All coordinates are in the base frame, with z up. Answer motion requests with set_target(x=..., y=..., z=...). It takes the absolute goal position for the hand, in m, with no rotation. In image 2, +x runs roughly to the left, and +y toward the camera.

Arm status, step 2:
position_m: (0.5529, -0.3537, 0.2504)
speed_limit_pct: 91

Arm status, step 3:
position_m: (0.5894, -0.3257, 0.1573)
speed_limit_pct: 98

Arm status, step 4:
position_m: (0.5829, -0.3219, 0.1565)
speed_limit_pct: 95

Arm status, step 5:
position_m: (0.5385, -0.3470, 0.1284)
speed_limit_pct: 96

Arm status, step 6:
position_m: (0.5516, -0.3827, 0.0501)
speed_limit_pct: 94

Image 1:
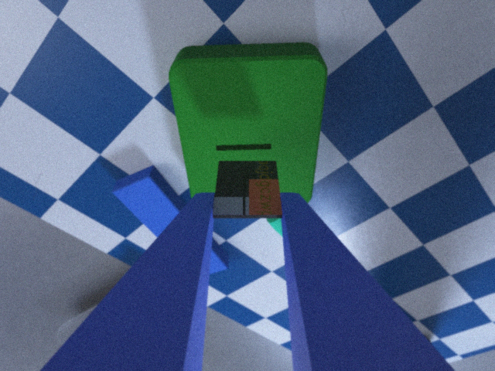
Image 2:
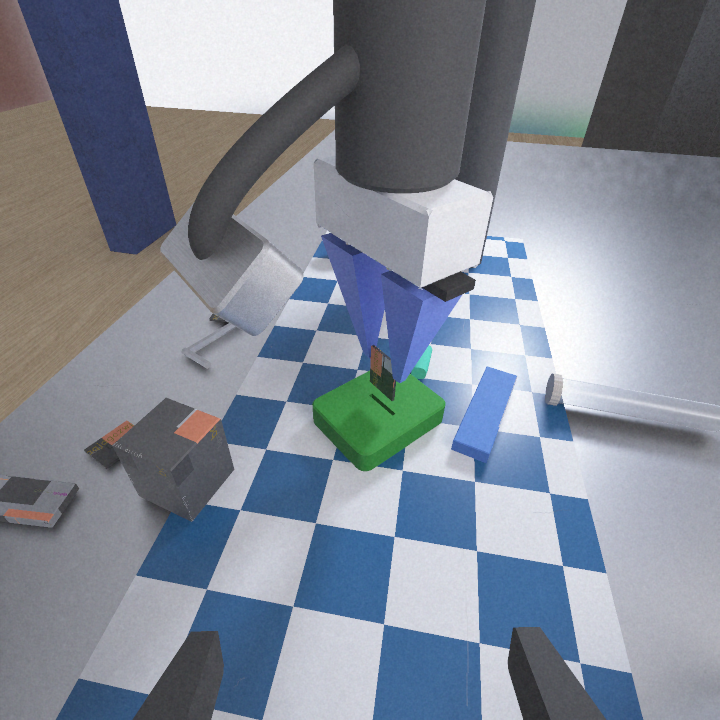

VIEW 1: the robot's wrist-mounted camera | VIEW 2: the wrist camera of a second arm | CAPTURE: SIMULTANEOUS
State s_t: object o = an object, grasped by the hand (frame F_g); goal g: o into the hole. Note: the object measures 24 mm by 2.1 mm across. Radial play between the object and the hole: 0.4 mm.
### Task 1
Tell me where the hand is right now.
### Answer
(0.5516, -0.3827, 0.0501)
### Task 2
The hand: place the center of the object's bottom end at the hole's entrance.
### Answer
set_target(x=0.5508, y=-0.3812, z=0.0388)
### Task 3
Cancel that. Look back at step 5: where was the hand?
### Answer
(0.5385, -0.3470, 0.1284)
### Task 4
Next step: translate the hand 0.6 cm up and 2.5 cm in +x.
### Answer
set_target(x=0.5766, y=-0.3827, z=0.0561)
